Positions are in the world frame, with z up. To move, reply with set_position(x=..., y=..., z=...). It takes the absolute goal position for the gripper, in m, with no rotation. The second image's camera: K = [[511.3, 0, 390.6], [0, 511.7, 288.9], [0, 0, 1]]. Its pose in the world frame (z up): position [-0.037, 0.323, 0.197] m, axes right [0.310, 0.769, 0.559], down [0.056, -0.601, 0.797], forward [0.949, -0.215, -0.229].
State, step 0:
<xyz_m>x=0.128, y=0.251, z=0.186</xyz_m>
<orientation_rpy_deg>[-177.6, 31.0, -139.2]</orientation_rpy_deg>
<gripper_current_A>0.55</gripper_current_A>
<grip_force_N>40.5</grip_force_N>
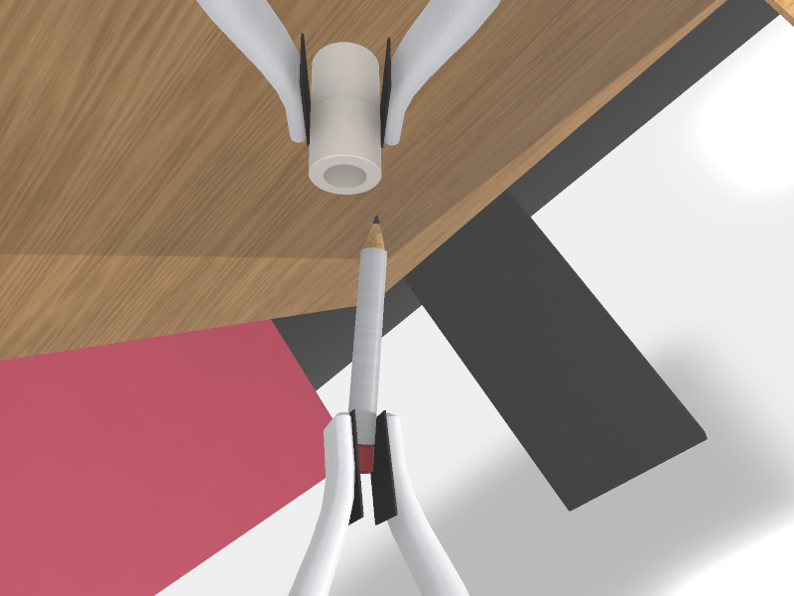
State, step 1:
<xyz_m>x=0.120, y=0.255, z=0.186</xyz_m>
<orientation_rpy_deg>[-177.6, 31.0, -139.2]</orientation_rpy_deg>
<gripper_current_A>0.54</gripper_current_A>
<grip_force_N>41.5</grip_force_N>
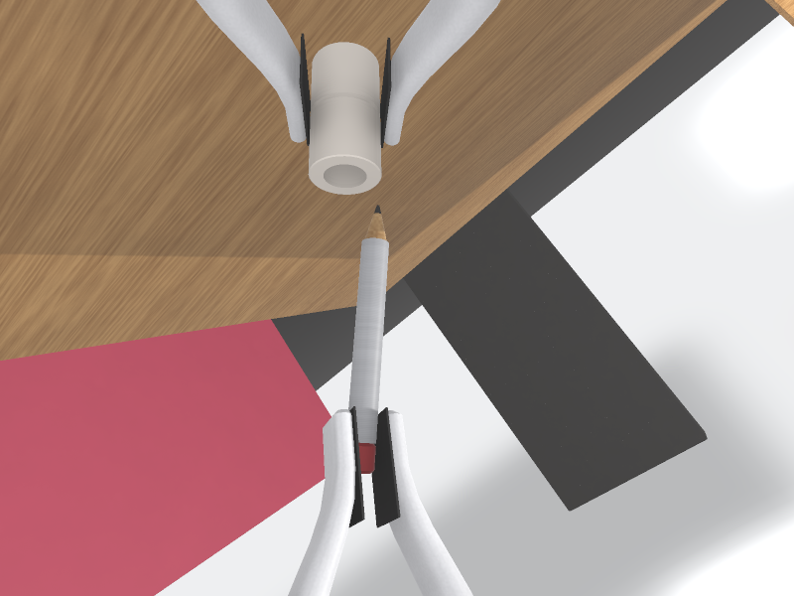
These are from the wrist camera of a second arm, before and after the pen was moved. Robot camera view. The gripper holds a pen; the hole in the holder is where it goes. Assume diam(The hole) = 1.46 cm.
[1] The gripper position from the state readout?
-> x=0.120, y=0.255, z=0.186
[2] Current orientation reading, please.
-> [-177.6, 31.0, -139.2]
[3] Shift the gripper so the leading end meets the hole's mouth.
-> set_position(x=0.104, y=0.254, z=0.177)
